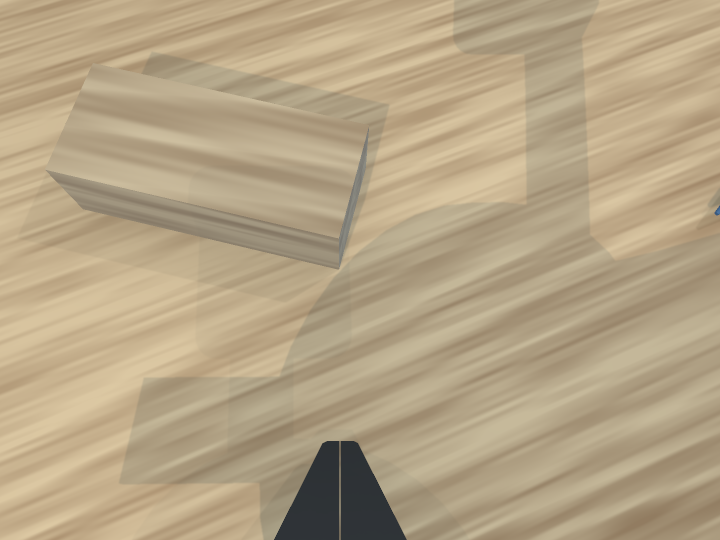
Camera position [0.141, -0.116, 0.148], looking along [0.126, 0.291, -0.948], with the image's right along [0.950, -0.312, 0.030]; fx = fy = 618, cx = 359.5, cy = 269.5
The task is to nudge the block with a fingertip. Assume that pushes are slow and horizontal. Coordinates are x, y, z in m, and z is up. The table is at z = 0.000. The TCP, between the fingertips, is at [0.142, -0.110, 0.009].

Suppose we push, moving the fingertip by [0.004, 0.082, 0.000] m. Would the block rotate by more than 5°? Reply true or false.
true

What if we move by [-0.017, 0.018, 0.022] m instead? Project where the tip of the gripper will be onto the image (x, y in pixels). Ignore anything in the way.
[226, 374]

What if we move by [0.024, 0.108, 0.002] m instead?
[302, 22]
